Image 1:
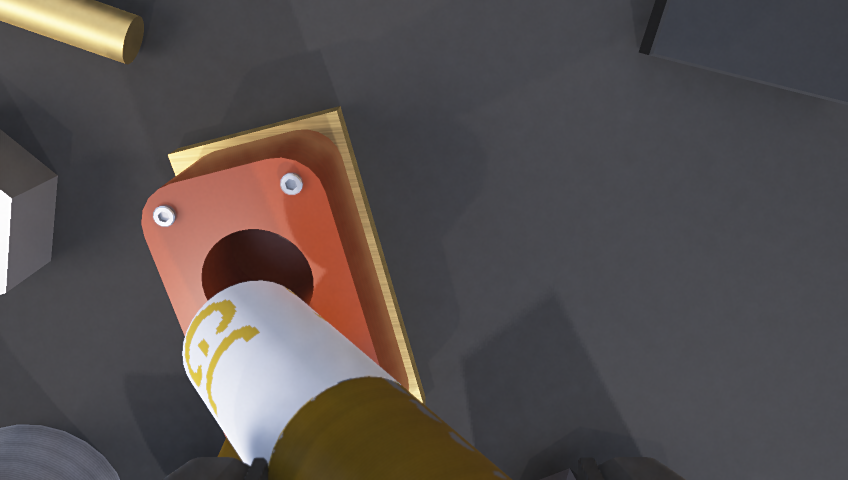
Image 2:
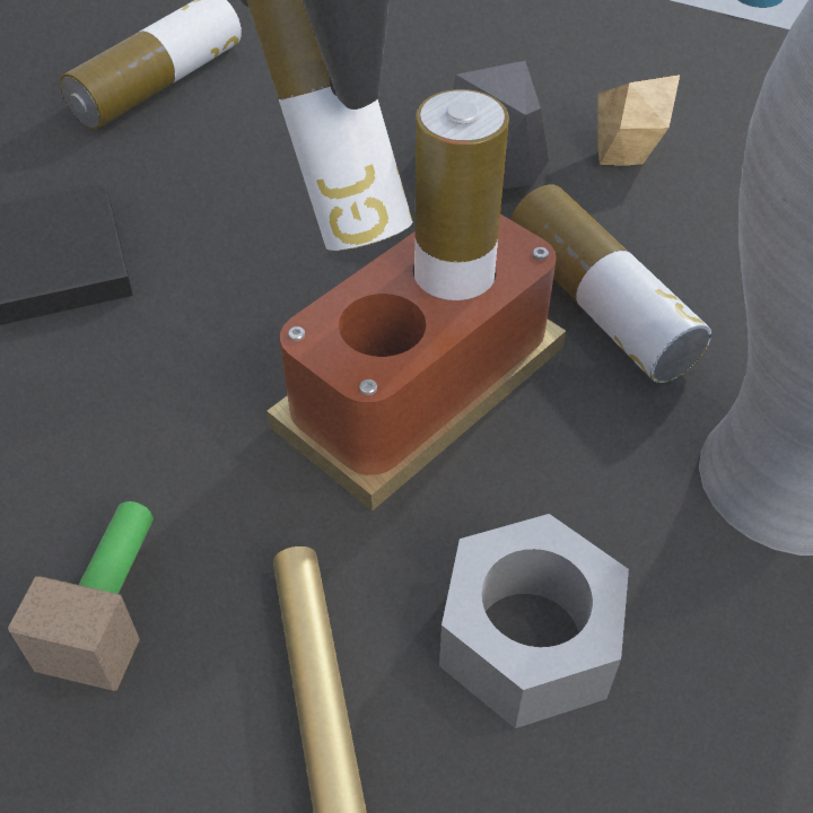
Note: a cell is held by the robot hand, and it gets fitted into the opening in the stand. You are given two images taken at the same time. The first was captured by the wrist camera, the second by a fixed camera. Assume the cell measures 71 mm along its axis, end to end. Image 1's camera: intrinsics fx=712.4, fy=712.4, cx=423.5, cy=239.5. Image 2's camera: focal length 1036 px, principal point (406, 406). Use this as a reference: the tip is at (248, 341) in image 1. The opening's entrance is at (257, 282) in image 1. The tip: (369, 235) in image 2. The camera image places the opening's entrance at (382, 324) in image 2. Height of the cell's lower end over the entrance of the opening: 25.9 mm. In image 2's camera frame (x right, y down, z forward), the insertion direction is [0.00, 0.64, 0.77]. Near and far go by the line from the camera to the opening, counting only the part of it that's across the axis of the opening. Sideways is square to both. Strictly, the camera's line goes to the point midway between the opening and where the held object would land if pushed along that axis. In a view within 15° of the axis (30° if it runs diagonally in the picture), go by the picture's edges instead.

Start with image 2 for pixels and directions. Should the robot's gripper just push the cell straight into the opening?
No. Tilt the cell's back end 15 degrees right and 30 degrees closer to the camera, pivoting on its tip. Move the cell 2.5 mm right and 3.5 mm closer to the camera. Then push it straight in.
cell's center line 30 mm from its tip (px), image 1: (331, 435)
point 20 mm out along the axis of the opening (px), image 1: (231, 327)
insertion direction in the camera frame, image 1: [0.00, -0.33, 0.95]
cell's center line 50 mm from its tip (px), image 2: (302, 14)
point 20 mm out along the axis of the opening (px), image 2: (380, 264)
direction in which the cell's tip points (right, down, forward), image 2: [0.28, 0.90, 0.35]
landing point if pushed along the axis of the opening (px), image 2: (372, 314)
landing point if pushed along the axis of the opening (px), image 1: (279, 280)
